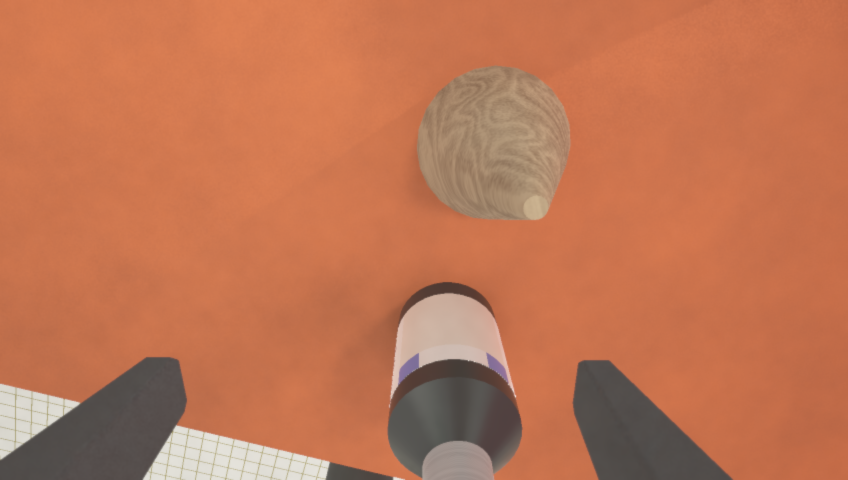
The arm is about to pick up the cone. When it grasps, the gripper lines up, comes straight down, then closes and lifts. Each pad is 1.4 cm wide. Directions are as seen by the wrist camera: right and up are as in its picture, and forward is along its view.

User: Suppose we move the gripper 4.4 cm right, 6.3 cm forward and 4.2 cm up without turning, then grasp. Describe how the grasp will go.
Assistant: It's held firmly, and lifts cleanly.

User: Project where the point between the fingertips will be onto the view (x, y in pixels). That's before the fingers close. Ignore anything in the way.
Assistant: [524, 207]
